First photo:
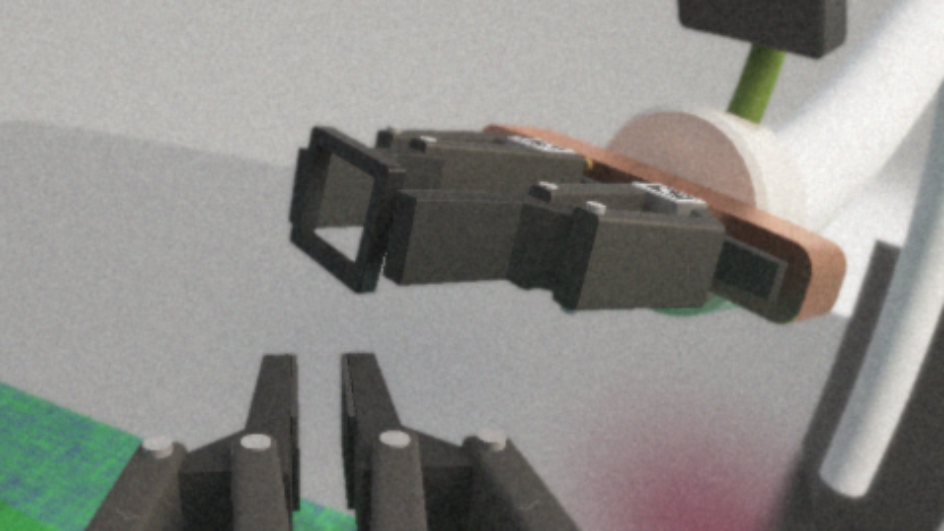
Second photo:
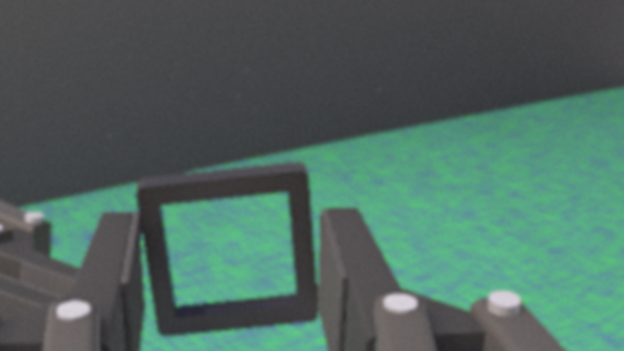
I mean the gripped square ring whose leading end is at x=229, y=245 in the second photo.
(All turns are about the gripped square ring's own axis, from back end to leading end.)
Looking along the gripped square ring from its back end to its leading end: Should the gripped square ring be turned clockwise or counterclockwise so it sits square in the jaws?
clockwise
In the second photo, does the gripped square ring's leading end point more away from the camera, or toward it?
away
